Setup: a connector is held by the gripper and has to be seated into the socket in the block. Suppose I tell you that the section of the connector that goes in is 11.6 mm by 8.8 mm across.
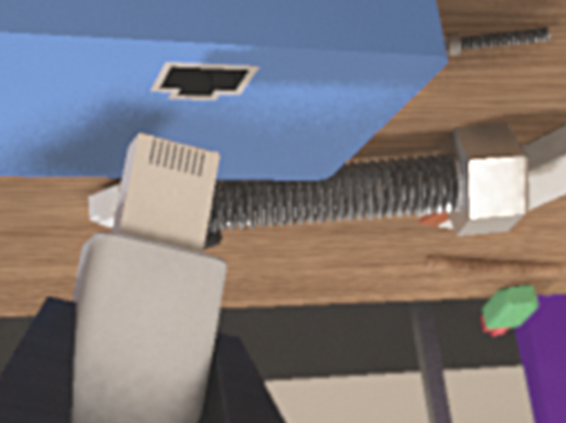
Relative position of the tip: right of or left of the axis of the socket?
left
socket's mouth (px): (204, 78)
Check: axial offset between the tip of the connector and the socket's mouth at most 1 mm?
no
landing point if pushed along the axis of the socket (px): (166, 66)
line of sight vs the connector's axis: 72 degrees
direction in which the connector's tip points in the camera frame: [0.17, -0.95, 0.24]
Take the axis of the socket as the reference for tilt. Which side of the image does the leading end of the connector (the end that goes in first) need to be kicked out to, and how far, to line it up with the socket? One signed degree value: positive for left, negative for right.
16°
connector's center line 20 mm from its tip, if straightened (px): (187, 286)
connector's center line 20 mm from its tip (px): (147, 287)
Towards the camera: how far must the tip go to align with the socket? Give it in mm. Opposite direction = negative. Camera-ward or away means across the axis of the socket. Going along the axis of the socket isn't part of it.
-5
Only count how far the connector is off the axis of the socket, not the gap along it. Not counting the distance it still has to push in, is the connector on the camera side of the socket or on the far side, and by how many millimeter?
On the camera side, 5 mm.
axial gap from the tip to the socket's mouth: 13 mm
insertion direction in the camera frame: [-0.10, -0.94, 0.31]
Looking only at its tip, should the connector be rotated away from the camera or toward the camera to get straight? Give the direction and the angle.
Away from the camera, 4°
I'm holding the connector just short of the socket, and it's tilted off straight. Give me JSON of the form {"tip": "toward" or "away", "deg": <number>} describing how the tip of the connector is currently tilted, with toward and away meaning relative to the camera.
{"tip": "toward", "deg": 4}
